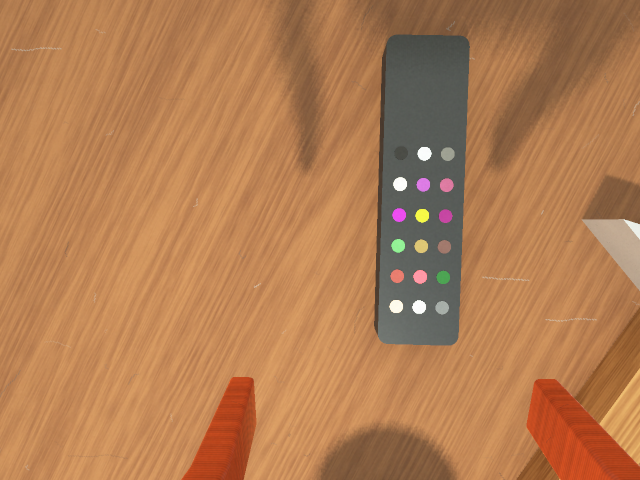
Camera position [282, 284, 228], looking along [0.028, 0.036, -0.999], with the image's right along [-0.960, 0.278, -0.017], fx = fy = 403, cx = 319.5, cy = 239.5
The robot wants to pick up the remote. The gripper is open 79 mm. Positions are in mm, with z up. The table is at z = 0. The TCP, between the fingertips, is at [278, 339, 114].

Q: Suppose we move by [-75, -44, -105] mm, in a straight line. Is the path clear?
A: No.

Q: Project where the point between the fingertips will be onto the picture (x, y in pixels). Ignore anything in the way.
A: [472, 202]

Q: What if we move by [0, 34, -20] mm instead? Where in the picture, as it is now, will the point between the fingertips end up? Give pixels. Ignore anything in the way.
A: [409, 472]

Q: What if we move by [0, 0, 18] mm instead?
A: [403, 436]
